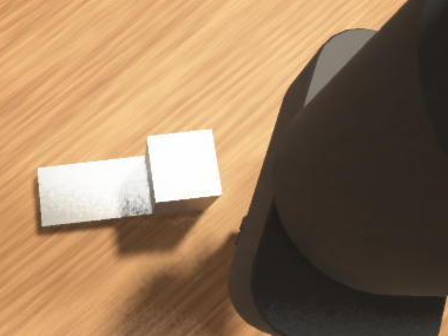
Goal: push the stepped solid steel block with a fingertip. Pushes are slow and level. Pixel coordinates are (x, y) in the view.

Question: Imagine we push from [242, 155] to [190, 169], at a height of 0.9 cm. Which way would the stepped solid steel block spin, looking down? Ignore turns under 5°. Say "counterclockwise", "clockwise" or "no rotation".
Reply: no rotation
